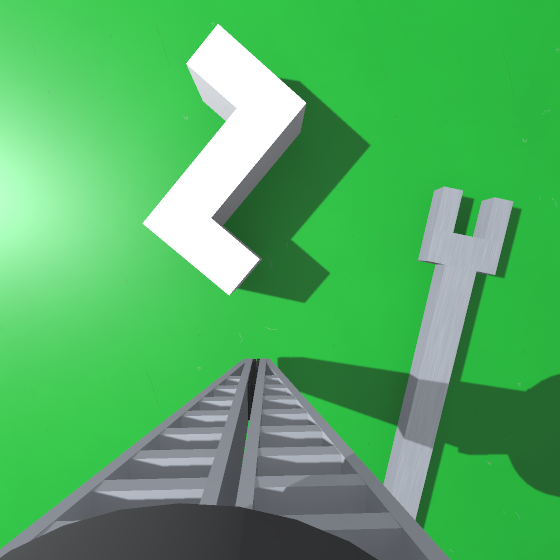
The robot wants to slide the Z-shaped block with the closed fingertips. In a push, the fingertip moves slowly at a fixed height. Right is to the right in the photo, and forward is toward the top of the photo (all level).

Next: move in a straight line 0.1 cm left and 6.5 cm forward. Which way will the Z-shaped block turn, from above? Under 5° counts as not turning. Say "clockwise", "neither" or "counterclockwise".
neither
